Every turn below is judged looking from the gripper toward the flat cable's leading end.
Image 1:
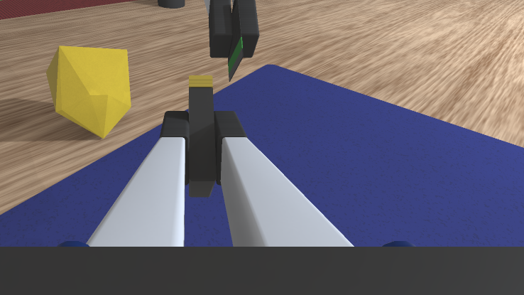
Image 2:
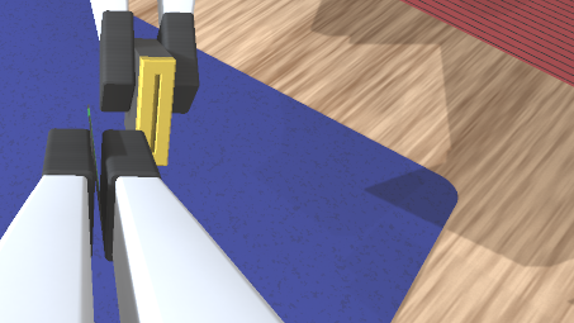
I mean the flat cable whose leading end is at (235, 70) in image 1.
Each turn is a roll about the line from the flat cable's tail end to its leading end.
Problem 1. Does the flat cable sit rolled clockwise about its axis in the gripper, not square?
no
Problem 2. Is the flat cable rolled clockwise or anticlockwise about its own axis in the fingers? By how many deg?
anticlockwise, 9°
